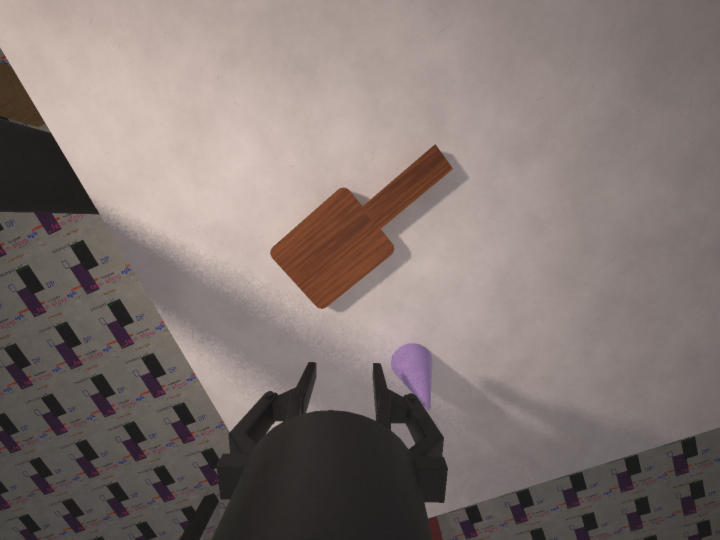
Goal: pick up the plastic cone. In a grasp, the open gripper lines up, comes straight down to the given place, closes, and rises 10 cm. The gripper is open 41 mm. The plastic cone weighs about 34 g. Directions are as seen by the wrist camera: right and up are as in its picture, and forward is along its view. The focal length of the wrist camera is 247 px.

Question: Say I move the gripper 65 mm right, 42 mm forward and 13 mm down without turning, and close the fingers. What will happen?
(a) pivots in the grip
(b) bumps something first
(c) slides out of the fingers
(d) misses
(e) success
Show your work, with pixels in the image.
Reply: Open fingertips: (397, 365) and (443, 366)
Their height above the table: 40 mm
Way in: clear.
Between the pads: nothing. They close 6 mm to the side of it.
Answer: d

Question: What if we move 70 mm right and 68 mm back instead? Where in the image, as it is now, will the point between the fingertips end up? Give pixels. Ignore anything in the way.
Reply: (490, 431)

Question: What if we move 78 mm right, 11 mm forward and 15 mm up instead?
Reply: (445, 345)

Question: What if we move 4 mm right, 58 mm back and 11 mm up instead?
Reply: (345, 395)

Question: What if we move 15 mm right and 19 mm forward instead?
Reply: (364, 360)
